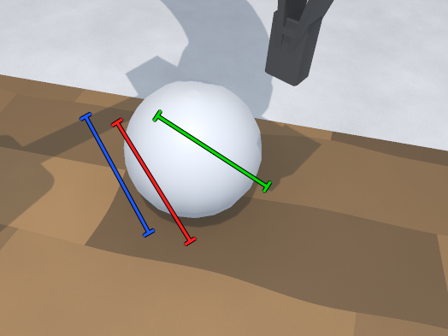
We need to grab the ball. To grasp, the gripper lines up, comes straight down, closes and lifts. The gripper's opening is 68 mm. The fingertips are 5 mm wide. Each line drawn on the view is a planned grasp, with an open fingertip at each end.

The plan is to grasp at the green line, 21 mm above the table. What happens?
It's held firmly, and lifts cleanly.
